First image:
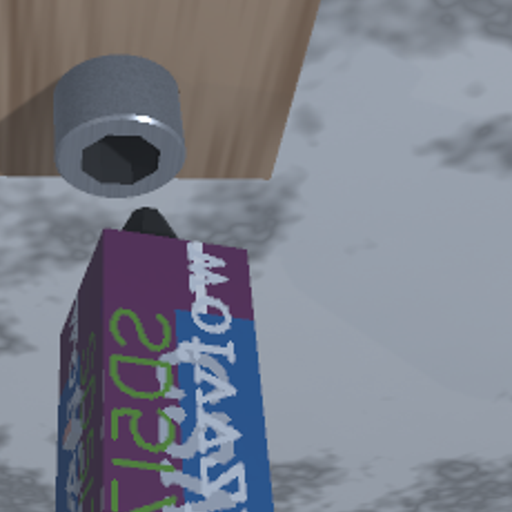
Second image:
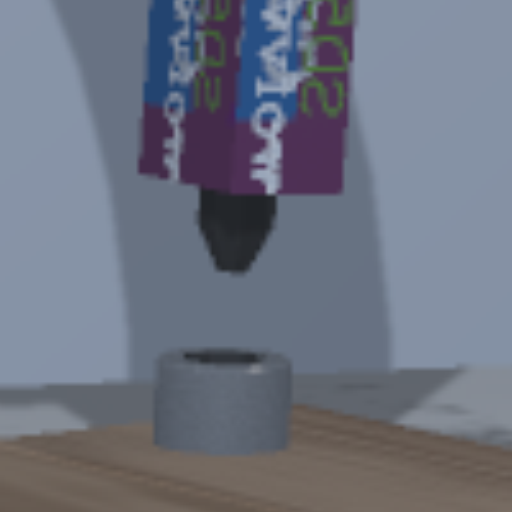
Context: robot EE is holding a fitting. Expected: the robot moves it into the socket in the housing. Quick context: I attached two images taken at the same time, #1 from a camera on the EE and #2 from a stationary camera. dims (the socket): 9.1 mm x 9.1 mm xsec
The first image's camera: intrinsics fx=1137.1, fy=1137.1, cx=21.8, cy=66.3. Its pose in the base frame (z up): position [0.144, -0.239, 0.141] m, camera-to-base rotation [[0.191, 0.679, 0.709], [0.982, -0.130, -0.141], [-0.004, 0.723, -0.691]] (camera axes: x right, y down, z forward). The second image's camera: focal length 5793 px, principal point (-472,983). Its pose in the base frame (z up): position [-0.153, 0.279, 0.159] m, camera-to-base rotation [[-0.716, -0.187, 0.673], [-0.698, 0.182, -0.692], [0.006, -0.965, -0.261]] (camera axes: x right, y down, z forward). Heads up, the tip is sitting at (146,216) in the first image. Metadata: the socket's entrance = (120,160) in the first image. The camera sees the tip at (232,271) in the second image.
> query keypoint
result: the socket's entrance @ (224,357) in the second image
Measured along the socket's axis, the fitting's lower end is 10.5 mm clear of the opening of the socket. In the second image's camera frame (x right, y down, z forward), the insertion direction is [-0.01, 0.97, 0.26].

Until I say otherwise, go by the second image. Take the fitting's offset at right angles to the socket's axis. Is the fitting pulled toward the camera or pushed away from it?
pulled
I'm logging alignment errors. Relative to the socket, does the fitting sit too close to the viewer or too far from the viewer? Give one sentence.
It sits too close to the viewer.
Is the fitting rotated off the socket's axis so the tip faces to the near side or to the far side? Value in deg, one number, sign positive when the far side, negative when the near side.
-2
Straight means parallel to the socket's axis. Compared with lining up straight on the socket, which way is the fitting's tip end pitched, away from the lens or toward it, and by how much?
Toward the lens, 2°
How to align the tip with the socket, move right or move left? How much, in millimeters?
0.6 mm left
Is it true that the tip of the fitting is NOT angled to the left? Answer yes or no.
no
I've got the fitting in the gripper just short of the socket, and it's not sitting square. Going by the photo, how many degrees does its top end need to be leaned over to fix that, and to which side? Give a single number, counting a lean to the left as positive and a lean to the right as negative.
2°
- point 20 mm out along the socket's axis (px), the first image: (130,306)
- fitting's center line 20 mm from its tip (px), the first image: (151,382)
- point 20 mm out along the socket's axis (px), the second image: (230,182)
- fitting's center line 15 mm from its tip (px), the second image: (242,138)
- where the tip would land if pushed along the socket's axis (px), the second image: (229,362)
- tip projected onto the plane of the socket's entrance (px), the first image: (139,143)
